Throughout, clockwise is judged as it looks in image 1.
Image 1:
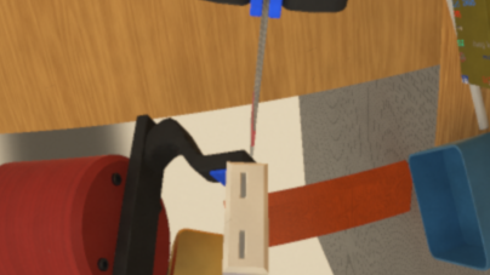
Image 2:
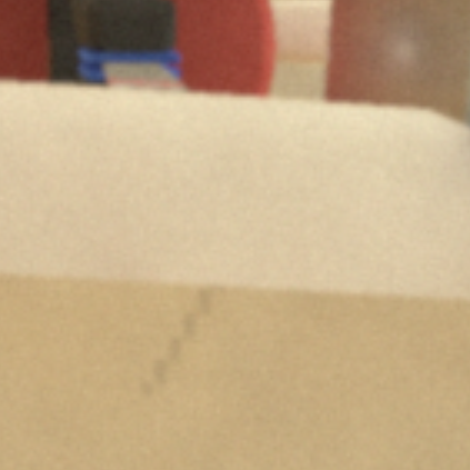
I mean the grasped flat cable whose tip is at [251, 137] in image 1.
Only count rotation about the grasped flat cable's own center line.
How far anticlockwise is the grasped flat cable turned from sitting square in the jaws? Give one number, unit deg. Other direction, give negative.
4
